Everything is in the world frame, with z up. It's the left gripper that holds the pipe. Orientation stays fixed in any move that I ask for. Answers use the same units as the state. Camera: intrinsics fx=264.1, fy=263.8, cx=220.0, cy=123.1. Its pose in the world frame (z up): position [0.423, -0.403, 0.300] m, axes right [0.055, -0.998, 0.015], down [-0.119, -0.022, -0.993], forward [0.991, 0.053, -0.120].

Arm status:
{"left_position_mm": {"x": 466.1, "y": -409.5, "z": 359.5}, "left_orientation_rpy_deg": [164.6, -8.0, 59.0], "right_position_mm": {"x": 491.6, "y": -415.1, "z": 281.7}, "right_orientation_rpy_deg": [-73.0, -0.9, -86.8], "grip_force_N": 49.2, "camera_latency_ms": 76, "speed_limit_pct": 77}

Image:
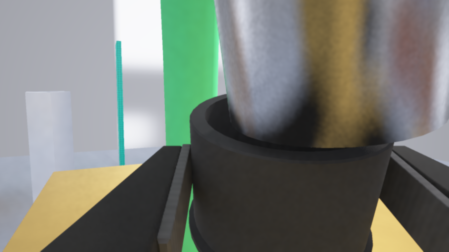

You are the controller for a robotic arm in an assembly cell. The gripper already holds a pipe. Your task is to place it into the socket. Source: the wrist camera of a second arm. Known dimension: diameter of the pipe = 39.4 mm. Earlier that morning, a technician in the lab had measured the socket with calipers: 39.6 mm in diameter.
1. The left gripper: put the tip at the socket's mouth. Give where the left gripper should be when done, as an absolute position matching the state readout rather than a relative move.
{"x": 476.3, "y": -403.3, "z": 357.5}
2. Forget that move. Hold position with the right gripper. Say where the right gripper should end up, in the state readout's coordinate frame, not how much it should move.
{"x": 491.6, "y": -415.1, "z": 281.7}
